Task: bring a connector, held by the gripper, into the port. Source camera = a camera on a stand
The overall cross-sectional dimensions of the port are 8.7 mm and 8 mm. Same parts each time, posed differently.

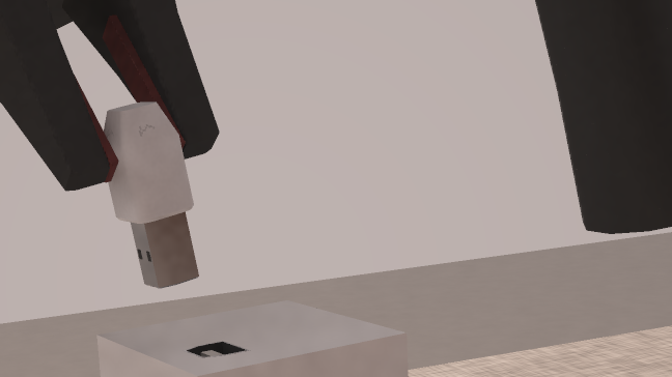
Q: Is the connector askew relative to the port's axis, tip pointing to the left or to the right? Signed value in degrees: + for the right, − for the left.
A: +8
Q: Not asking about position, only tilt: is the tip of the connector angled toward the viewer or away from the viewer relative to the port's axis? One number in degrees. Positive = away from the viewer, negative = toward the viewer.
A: +3
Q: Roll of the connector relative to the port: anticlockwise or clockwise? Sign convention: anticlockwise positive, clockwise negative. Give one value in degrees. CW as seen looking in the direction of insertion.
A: -1
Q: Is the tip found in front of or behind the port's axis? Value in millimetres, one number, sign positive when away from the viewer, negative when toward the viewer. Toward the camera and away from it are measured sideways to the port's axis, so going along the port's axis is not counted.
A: +0.7
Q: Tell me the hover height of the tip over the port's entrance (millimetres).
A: 12.5 mm

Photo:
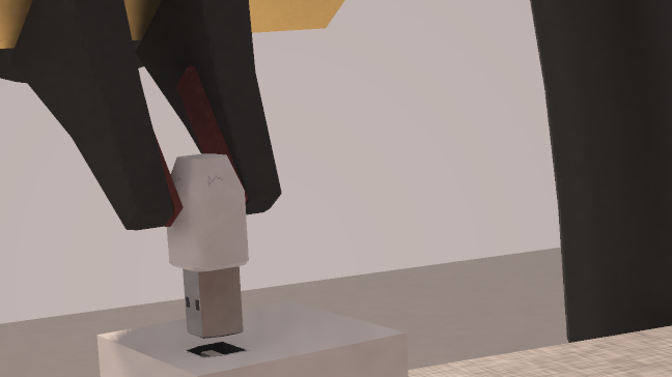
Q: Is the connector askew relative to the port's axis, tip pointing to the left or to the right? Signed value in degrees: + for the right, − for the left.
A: 0
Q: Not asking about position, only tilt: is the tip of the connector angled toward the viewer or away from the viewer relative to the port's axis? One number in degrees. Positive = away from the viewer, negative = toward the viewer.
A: 0
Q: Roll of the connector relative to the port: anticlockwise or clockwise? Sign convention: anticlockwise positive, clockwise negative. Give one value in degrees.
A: 0
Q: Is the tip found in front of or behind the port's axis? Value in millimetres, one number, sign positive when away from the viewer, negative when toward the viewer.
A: 0.0
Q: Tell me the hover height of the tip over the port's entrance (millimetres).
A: 3.1 mm

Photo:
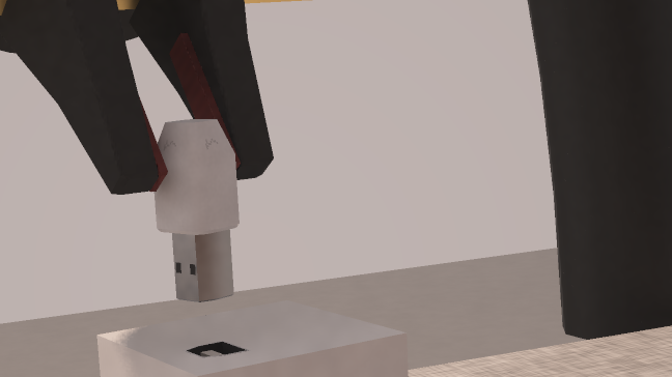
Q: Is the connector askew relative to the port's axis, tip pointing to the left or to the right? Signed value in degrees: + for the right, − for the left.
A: 0
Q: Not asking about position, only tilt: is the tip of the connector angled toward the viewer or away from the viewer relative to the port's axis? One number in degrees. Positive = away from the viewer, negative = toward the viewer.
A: 0
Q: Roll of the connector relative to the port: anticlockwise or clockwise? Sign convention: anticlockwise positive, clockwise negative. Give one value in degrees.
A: +16
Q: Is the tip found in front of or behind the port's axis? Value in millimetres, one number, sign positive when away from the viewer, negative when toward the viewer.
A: +2.4
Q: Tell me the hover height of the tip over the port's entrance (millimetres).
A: 9.0 mm

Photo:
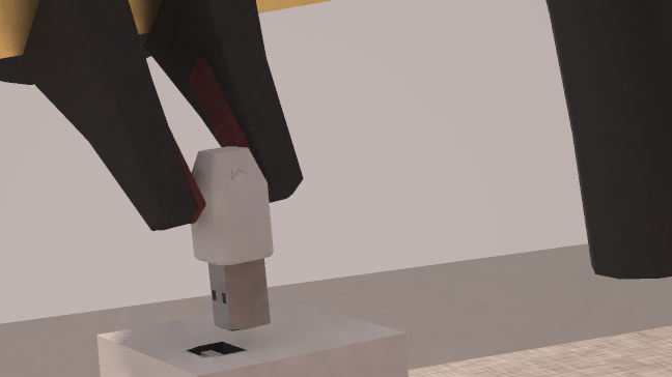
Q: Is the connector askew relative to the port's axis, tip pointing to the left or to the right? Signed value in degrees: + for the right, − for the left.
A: +2
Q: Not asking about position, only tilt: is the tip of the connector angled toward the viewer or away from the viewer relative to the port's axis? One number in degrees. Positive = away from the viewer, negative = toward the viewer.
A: +1
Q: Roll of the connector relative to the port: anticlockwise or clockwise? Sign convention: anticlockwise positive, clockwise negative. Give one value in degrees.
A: 0
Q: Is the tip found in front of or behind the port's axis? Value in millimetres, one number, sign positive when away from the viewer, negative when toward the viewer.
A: +1.2
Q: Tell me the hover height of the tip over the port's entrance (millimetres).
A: 3.9 mm

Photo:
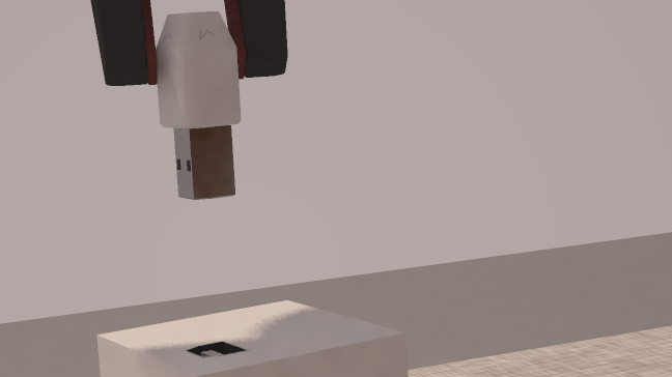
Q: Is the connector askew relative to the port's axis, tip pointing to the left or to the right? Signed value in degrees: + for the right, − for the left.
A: 0
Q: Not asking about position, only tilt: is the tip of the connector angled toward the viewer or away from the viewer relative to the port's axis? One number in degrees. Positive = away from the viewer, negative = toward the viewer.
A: 0
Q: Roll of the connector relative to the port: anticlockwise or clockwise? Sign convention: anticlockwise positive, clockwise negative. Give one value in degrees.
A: 0
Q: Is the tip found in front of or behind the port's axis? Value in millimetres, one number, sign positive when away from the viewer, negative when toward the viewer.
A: -0.1
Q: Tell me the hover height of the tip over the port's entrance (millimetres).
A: 26.8 mm

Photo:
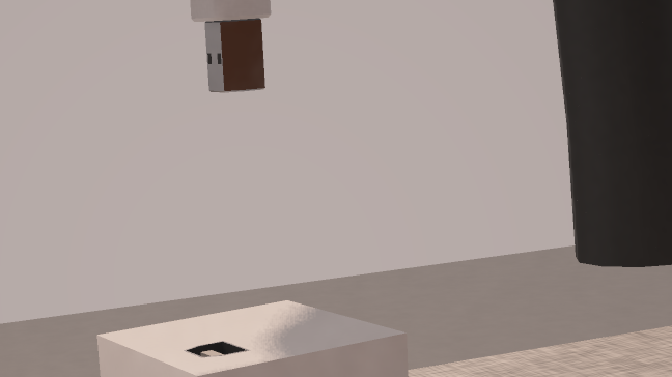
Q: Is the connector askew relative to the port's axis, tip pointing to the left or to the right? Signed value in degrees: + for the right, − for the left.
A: 0
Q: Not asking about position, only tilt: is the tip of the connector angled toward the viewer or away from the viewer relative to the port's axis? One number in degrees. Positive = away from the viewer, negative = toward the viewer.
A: +1
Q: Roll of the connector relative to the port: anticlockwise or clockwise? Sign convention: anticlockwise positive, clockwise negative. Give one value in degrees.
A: -1
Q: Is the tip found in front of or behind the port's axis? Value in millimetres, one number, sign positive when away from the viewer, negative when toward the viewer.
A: +6.7
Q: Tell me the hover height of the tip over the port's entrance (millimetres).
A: 43.9 mm
